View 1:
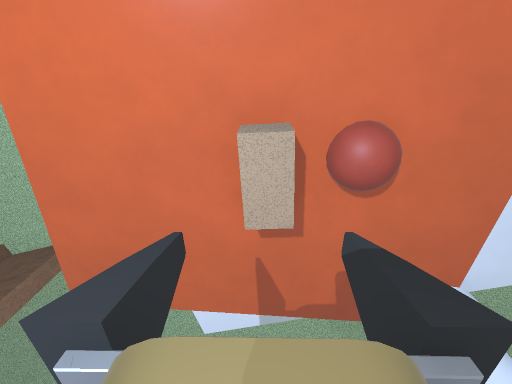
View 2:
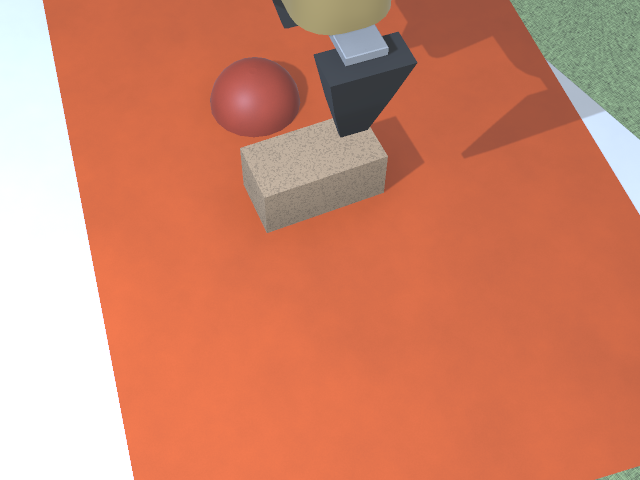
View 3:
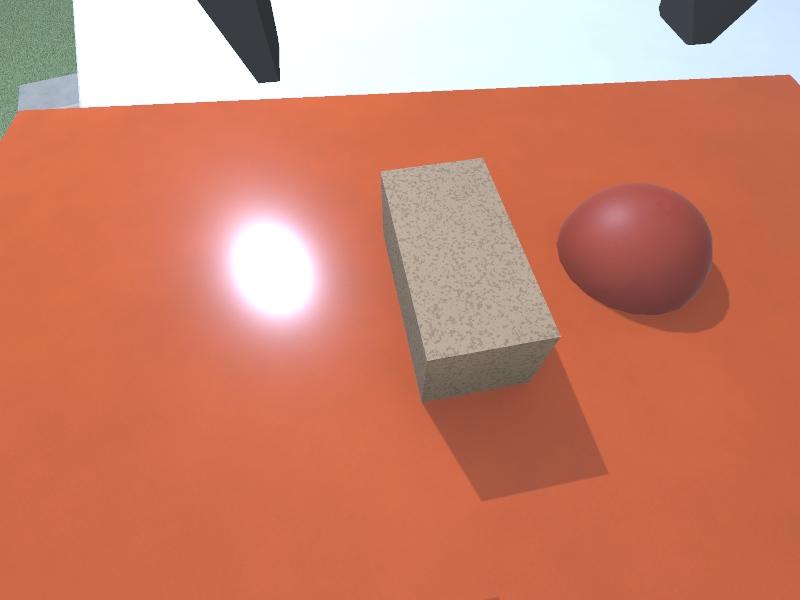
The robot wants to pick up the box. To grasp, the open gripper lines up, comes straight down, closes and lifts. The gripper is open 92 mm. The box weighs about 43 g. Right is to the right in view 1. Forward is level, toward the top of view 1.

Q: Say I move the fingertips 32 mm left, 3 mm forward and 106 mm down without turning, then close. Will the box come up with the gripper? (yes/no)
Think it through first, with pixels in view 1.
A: Open fingertips: (183, 173) and (277, 173)
Their height above the table: 11 mm
Way in: a finger hits the box at (279, 178).
Answer: no
